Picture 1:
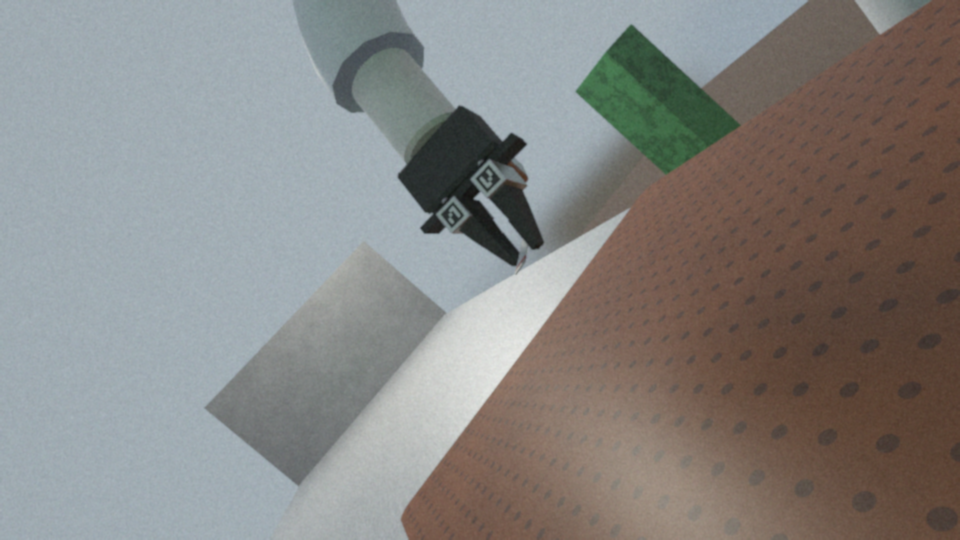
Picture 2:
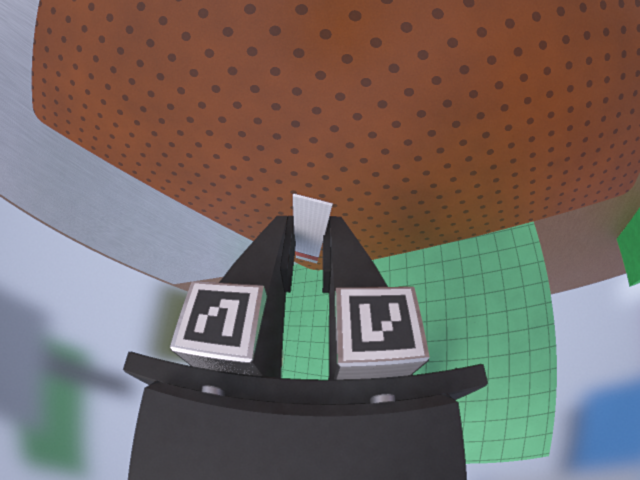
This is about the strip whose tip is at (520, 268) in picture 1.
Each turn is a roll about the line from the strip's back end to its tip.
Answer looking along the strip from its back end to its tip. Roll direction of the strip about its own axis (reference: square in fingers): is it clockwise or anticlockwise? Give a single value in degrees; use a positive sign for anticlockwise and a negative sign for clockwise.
-13
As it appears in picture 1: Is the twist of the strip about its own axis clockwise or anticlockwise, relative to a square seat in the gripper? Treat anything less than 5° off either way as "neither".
Anticlockwise
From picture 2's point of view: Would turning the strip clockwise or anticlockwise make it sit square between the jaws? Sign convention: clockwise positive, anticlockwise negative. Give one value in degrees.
-13
